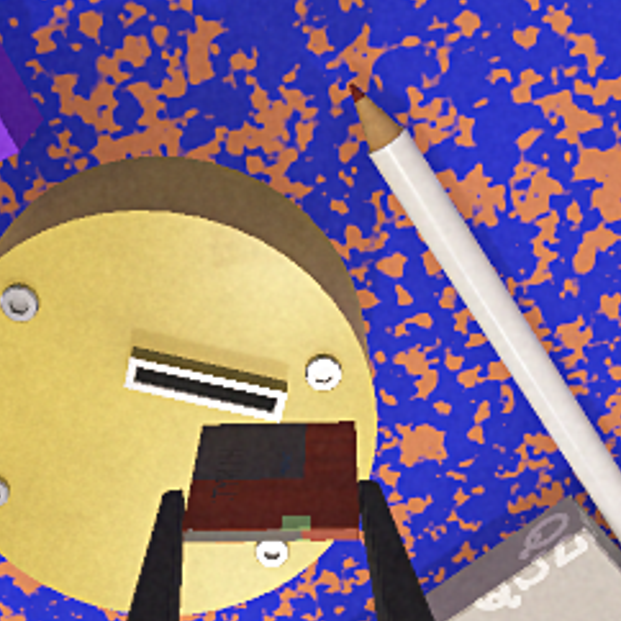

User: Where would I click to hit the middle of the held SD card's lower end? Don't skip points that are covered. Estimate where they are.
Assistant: [279, 428]

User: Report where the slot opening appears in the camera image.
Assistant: [205, 390]

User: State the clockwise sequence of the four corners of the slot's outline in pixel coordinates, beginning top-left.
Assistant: [137, 367], [276, 399], [273, 412], [134, 381]

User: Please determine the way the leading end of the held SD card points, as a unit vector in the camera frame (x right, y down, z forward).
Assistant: [0.04, -0.51, 0.86]

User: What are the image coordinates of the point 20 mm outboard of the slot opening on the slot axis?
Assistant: [199, 442]

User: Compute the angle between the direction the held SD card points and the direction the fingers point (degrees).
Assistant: 4.1 degrees

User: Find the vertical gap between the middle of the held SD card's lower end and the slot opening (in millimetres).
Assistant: 20.6 mm

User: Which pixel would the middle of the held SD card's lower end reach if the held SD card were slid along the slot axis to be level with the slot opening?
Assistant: [279, 375]

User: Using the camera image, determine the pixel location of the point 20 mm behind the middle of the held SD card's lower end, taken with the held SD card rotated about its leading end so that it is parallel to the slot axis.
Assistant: [278, 490]

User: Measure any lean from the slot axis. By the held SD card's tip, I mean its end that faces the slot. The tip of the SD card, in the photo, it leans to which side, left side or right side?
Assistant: right

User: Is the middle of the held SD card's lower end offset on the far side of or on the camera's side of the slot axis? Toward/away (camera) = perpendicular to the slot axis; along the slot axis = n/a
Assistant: Camera's side

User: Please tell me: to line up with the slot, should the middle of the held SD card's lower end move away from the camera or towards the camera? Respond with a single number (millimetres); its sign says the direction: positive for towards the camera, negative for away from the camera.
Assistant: -3.9

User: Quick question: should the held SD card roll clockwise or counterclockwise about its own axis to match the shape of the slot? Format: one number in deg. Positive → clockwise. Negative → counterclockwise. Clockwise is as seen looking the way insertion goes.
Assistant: +16.3

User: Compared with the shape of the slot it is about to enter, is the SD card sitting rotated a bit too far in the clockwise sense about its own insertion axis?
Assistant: No
